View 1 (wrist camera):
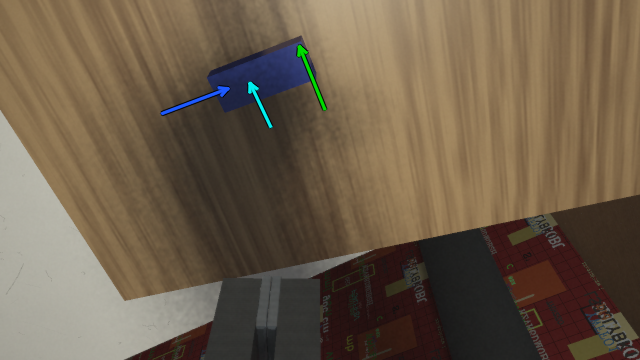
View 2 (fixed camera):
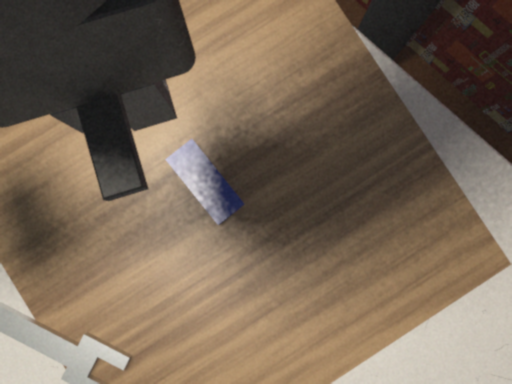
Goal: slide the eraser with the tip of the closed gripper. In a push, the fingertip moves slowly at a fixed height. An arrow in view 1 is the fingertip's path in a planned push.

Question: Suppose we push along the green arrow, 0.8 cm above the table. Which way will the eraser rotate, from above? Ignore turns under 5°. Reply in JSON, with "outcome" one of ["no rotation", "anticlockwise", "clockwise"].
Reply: {"outcome": "anticlockwise"}

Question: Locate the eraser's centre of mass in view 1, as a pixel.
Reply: [262, 74]
